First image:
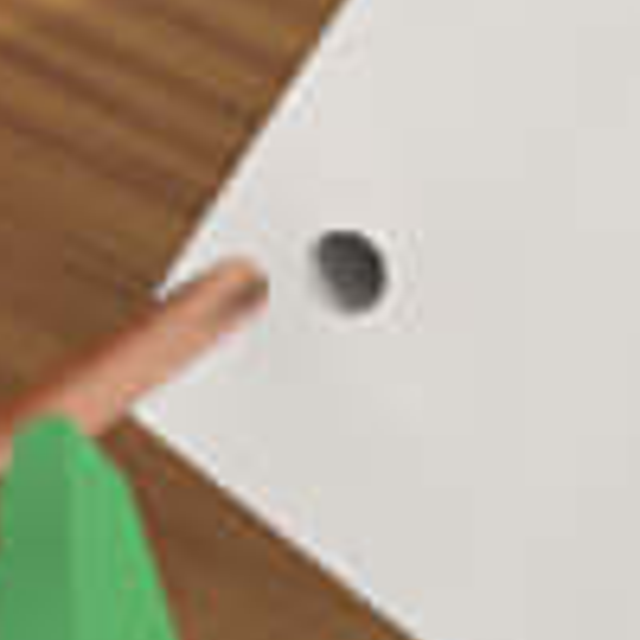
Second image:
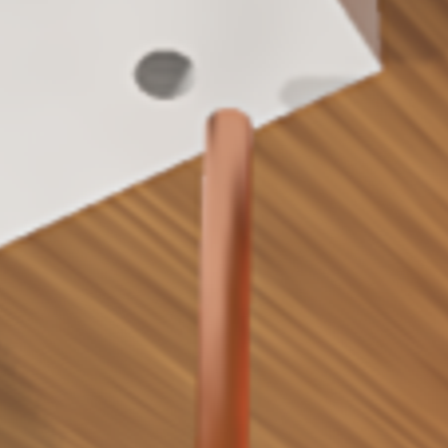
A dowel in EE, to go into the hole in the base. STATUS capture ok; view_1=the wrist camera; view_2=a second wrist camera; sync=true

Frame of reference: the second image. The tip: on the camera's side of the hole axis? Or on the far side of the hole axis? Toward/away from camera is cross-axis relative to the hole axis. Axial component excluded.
far side

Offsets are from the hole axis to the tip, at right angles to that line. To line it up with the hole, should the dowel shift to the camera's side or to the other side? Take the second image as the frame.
the camera's side

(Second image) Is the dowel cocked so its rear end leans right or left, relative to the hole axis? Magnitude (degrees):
left, 2 degrees
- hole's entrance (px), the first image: (345, 272)
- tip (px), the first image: (237, 288)
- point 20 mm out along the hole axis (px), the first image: (247, 340)
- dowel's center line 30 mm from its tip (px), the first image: (78, 398)
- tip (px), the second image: (228, 126)
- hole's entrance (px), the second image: (165, 75)
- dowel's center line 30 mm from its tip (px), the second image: (222, 411)
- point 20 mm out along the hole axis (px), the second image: (164, 256)
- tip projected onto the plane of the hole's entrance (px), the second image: (228, 92)
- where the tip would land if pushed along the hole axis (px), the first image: (257, 276)
